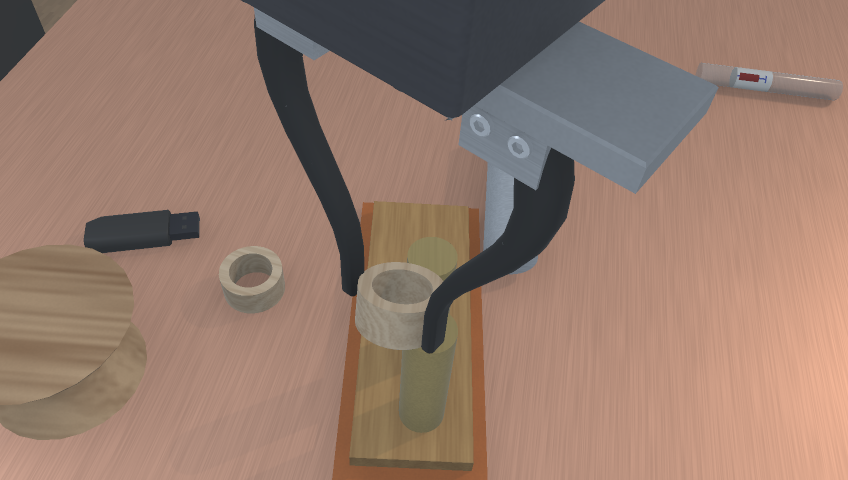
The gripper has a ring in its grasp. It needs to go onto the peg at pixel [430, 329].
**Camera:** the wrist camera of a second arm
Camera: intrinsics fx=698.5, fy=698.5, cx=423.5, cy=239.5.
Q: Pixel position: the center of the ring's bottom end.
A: (398, 322)

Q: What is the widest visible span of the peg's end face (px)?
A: 54 px

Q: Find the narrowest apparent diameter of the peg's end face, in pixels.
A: 46 px

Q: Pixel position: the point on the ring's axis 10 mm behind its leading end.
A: (401, 294)

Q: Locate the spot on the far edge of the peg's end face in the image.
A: (432, 307)

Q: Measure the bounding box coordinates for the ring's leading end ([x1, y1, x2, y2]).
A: [354, 297, 440, 350]

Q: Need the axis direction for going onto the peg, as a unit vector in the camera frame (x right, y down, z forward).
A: [-0.05, 0.64, 0.77]

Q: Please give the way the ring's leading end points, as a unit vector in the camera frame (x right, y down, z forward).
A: [-0.11, 0.86, 0.50]

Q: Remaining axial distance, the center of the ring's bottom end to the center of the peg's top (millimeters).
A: 4.4 mm

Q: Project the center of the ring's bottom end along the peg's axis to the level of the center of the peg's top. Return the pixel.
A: (397, 330)

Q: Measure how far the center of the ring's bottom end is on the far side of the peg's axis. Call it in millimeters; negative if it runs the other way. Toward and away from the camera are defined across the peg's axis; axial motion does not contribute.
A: -1.3

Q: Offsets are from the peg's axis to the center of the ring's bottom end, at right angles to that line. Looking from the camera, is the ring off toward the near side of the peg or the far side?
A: Near side

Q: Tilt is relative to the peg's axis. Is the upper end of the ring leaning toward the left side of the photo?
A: No

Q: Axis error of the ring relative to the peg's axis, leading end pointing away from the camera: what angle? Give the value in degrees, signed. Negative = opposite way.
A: -20

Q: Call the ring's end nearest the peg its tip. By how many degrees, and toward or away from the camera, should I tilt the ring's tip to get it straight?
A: 20 degrees, away from the camera.
